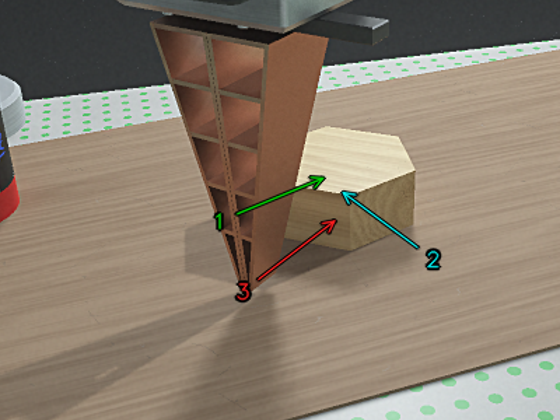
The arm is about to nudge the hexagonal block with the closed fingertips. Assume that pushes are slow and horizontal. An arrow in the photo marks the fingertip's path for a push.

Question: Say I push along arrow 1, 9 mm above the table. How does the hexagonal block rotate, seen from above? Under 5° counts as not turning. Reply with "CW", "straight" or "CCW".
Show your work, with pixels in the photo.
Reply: The push goes from [236, 214] to [322, 178].
In the photo, it goes mostly right.
The center of mass is at [337, 184]. Projected to the push's height, it's at [337, 195].
The push's line passes above the center of mass.
Pushing right, above the center of mass, turns it clockwise.
Answer: CW
